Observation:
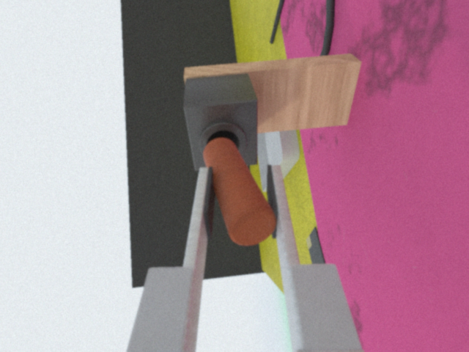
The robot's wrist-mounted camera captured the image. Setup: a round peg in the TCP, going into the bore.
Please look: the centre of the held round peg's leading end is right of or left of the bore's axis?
Left
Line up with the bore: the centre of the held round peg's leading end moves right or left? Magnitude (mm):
Right, 2.6 mm
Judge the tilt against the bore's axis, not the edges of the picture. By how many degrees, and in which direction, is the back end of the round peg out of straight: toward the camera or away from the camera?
7°, toward the camera
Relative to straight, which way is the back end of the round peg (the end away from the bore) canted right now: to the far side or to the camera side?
Camera side
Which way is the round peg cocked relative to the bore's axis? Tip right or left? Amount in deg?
Left, 9°
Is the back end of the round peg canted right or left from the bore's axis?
Right
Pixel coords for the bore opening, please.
[223, 144]
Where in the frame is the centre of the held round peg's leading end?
[219, 152]
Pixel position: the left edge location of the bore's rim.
[206, 146]
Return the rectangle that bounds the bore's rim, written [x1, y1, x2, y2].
[206, 130, 239, 157]
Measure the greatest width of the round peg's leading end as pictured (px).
30 px
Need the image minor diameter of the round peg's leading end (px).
26 px
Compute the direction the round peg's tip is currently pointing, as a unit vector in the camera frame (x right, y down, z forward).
[-0.24, -0.52, 0.82]
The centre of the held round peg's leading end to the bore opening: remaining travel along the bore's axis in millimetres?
8.4 mm
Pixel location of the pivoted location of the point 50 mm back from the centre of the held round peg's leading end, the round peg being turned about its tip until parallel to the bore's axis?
[226, 215]
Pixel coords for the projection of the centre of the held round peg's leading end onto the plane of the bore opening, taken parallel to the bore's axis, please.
[219, 144]
